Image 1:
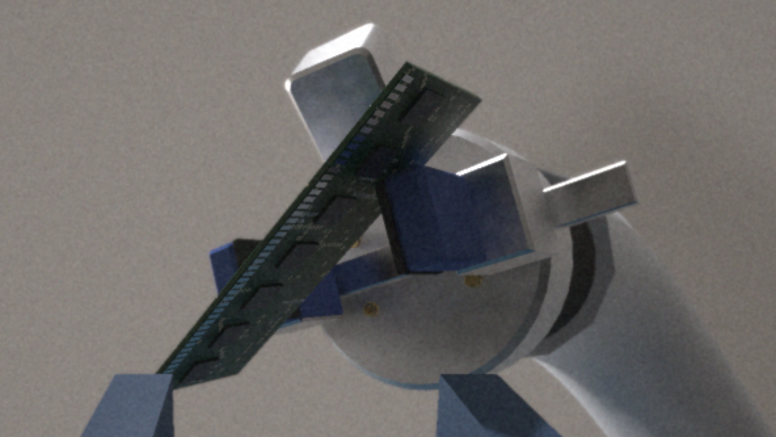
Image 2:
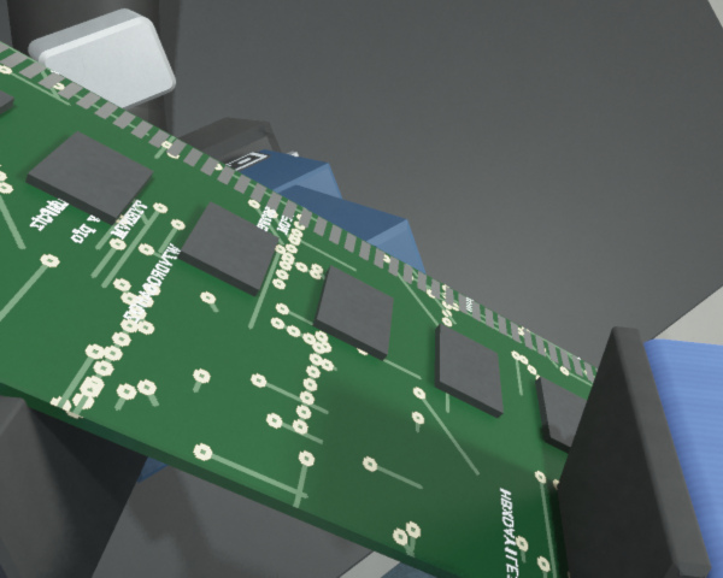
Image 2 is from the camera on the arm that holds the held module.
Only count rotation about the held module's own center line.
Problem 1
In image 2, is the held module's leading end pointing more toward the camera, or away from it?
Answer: away
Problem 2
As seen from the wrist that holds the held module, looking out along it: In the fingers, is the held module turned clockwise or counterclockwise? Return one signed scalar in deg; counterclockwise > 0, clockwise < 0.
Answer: -27
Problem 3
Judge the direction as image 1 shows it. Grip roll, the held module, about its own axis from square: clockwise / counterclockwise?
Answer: counterclockwise
